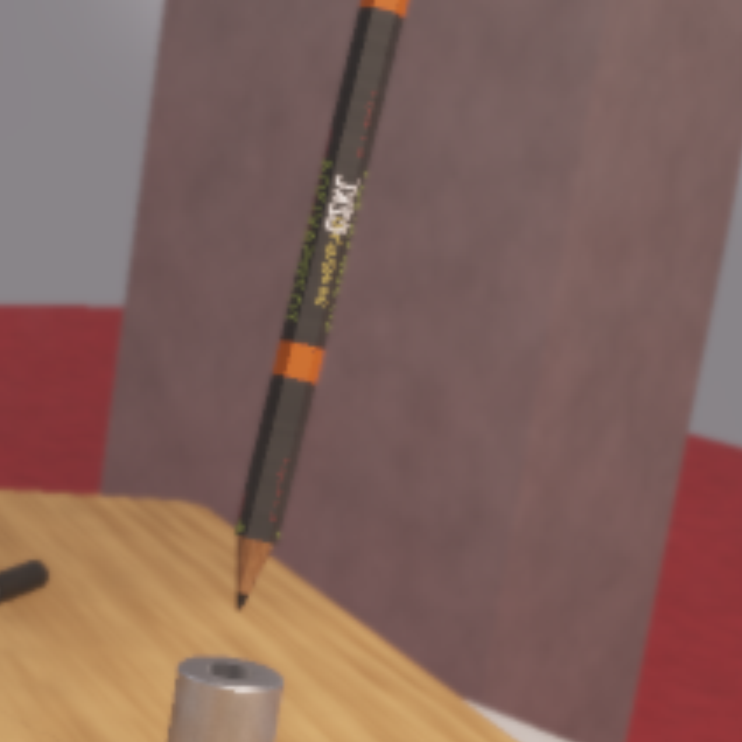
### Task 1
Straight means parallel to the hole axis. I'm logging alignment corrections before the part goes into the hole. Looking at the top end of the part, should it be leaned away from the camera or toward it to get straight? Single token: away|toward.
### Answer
toward
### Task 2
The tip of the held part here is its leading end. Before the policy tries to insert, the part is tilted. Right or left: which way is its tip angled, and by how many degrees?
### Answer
Left, 5 degrees
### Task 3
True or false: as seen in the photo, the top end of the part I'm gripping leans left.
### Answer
False
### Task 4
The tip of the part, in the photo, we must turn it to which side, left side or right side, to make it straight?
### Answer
right
